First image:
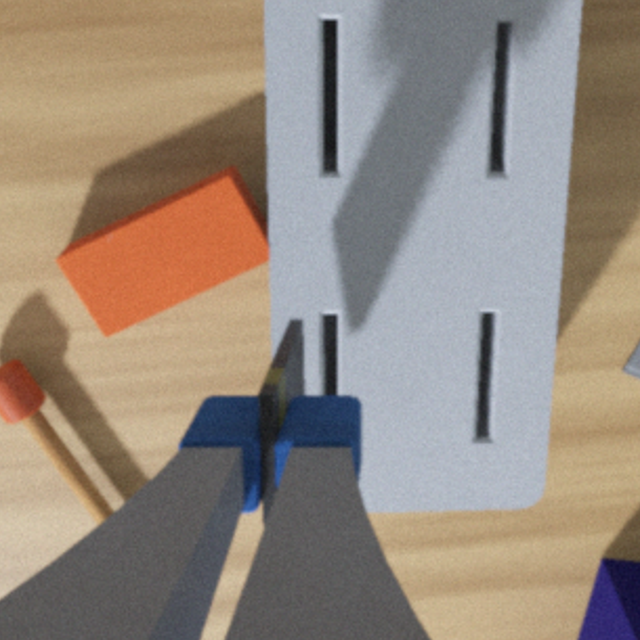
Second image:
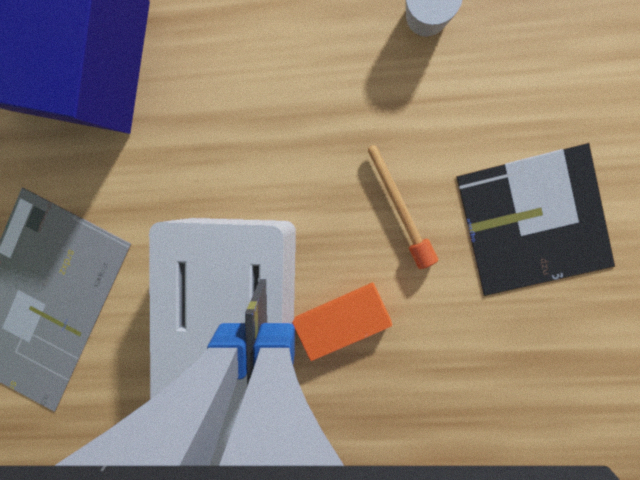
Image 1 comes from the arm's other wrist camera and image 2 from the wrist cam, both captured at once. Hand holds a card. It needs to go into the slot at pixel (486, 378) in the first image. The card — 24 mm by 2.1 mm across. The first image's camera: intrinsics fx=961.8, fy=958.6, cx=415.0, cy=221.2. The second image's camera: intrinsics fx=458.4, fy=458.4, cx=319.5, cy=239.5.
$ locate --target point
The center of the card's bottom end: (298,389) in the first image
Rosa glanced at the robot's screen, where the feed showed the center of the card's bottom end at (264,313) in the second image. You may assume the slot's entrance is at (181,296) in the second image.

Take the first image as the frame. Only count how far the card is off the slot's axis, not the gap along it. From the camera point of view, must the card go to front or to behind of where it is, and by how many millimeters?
To behind, 7.1 mm

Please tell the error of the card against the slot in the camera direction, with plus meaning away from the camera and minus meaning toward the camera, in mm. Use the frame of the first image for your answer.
-7.1 mm

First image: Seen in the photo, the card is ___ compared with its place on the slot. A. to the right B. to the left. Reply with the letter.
B

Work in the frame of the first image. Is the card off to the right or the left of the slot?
It's off to the left.

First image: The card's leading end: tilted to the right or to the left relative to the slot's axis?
right

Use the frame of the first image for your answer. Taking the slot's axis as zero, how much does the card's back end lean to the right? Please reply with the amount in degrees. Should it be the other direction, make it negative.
-4

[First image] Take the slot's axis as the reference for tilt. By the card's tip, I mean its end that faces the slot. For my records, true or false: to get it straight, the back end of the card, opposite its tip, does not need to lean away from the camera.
False

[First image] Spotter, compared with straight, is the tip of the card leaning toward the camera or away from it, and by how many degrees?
Away from the camera, 7°
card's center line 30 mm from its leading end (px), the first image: (271,474)
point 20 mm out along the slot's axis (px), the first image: (506,437)
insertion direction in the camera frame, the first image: [-0.08, -0.30, 0.95]
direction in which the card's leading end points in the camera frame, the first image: [0.00, -0.20, 0.98]
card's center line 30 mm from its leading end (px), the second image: (251,352)
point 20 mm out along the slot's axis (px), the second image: (157,309)
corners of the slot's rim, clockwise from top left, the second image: (177,262), (184,263), (184,329), (178,329)
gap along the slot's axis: 8.2 mm
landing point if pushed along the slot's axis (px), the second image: (268,307)
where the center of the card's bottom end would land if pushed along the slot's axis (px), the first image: (300,366)
